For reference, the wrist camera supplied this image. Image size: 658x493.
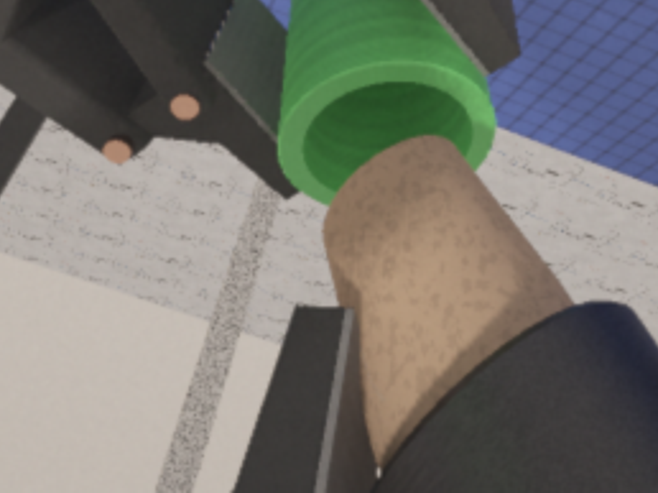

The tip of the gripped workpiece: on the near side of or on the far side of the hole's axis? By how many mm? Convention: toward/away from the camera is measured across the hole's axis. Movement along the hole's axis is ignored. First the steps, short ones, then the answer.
Tip at (393, 197), hole at (388, 143)
Gap along the axis ≈ 11.0 mm
Pushed straight in, it lands at (389, 128)
Its miss has a component of 15.0 px to the near side
Scale that way ≈ 4.28 px/mm
Offset = 15.0 / 4.28 = 3.5 mm
So: near side, 3.5 mm
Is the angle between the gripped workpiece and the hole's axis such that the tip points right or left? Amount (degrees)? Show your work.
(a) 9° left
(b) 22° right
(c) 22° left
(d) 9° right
Tip at (393, 197)
30 mm back along its center line: (509, 439)
If it were straight, that would be at (413, 480)
The difference has a component of 101.1 px right
At about 9.2 px/mm, that's 101.1 / 9.2 = 11.0 mm
Its rear end leans asin(11.0 / 30) = 22° that way, so its tip points left
So: c
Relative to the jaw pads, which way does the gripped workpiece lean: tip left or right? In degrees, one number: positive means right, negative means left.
-33
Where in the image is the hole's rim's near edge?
(384, 82)
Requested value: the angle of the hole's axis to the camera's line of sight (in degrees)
54°
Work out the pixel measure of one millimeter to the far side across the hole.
4.2
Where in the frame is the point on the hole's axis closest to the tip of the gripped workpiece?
(393, 212)
